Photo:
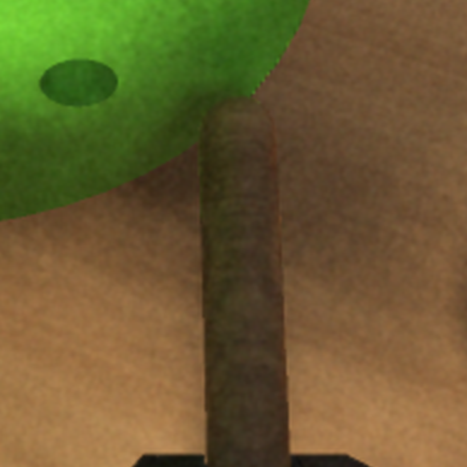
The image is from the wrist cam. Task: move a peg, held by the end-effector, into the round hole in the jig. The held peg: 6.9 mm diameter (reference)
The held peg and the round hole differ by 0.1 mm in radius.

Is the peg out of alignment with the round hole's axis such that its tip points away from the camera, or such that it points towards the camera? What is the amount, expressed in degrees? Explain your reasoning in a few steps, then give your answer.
If it were straight, the peg would be seen about 54° from end-on
It's seen about 61° from end-on
Its back end leans 61 - 54 = 7° away from the camera, so its tip points towards the camera
=> 7° towards
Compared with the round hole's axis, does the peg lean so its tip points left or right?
Right
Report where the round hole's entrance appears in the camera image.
(78, 83)
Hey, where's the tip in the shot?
(235, 100)
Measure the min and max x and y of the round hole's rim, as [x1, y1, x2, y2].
[40, 59, 117, 106]
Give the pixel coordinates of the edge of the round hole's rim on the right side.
(117, 80)
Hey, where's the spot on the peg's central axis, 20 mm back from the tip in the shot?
(243, 306)
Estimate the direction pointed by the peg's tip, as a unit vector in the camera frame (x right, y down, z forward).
[0.02, -0.95, 0.31]
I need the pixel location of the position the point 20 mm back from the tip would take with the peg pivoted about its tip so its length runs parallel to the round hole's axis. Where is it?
(251, 294)
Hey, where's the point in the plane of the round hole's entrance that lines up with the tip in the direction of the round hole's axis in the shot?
(234, 82)
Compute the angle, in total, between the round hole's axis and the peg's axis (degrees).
8
